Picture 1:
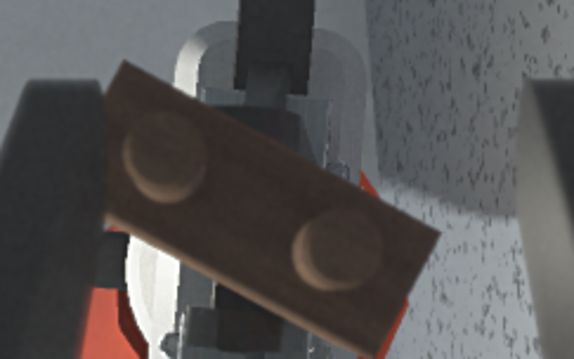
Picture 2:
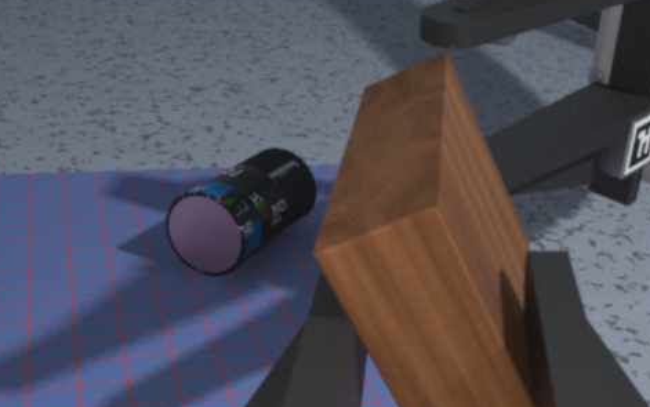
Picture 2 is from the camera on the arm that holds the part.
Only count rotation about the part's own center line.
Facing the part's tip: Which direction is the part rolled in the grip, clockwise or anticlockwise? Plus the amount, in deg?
23° clockwise
